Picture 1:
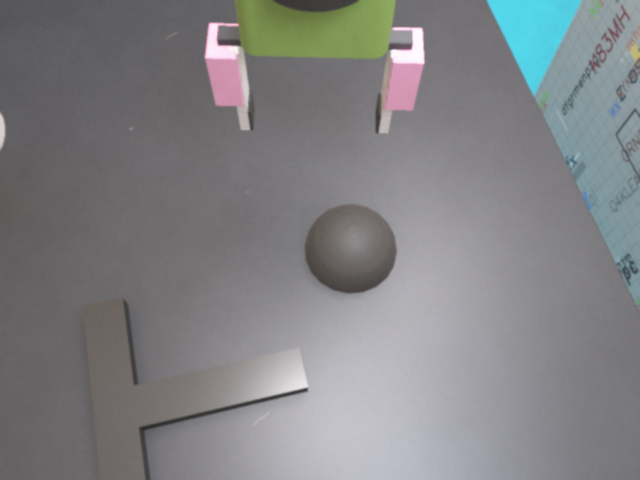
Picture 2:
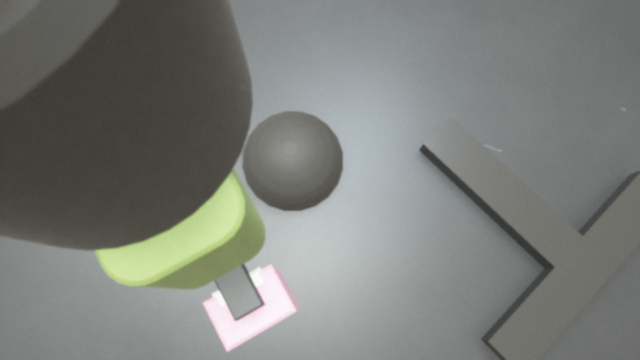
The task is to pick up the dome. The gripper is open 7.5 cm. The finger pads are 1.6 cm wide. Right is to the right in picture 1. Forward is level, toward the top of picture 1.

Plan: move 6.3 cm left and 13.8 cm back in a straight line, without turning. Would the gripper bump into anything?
No.
